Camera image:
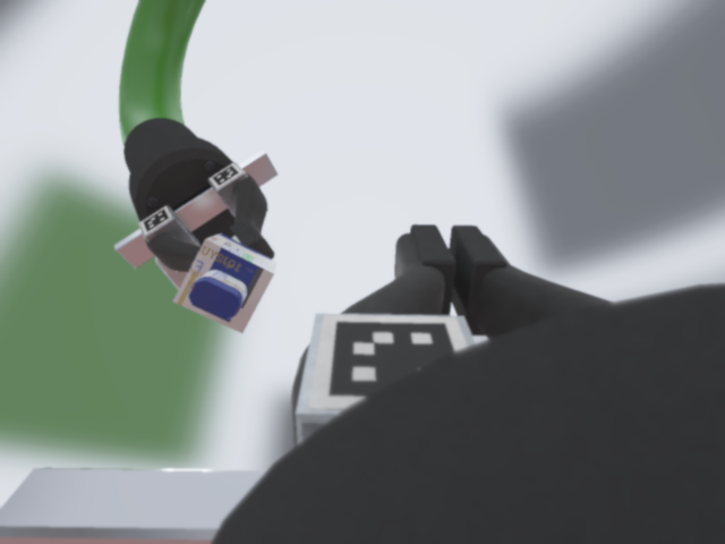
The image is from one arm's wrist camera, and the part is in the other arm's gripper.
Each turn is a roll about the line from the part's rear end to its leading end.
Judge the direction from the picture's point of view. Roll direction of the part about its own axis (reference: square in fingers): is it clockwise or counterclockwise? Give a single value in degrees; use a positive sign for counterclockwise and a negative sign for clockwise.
+27
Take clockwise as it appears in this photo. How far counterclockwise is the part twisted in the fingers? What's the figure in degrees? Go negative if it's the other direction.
+27
